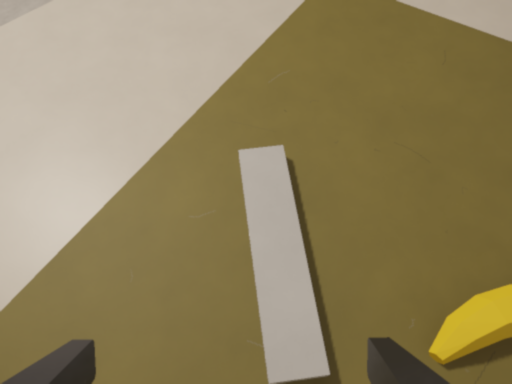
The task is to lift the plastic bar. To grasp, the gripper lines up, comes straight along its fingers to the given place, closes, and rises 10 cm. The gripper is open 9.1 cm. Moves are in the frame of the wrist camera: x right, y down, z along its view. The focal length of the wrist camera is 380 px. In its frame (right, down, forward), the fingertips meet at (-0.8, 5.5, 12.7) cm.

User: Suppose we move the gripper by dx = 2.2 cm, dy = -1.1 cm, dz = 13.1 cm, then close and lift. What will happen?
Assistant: The fingers miss it, and close on air.

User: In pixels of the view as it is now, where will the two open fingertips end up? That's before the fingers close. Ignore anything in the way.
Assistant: (209, 257) and (344, 256)

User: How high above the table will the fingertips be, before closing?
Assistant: 2.1 cm
